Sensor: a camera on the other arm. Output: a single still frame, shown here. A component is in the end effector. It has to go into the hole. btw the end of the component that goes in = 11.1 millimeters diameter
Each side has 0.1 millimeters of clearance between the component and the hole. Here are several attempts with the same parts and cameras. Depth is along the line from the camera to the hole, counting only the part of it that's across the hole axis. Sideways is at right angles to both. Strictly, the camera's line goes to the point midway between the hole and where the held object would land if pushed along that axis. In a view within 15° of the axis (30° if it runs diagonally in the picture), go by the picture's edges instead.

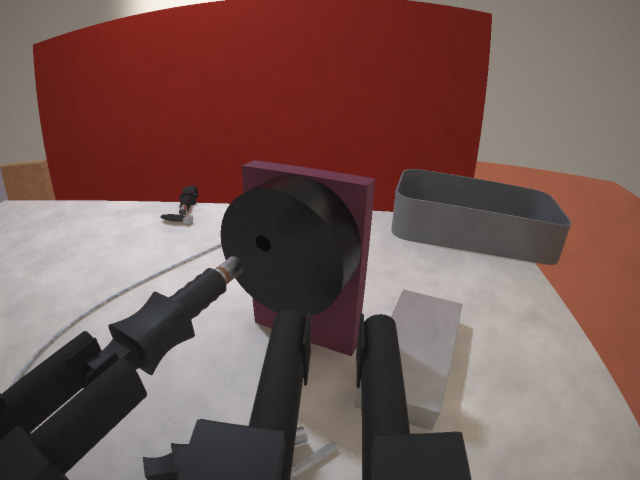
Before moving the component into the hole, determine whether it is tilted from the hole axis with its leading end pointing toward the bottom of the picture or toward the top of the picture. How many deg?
0°
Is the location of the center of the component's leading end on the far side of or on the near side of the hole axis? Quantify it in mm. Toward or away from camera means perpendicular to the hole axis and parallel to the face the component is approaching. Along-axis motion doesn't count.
0.0 mm
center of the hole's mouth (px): (262, 243)
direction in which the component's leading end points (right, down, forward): [0.43, -0.42, 0.80]

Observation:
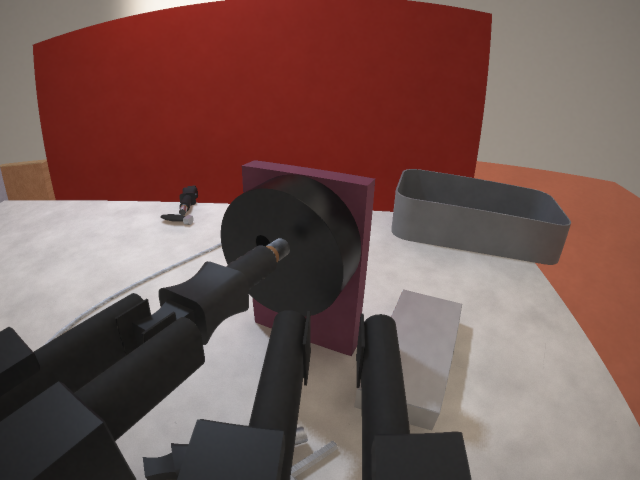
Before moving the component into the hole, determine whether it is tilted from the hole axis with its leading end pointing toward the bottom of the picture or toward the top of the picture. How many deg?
down, 4°
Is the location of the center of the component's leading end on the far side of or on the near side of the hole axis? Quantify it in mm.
near side, 21.2 mm
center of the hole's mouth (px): (262, 243)
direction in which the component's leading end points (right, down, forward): [0.41, -0.33, 0.85]
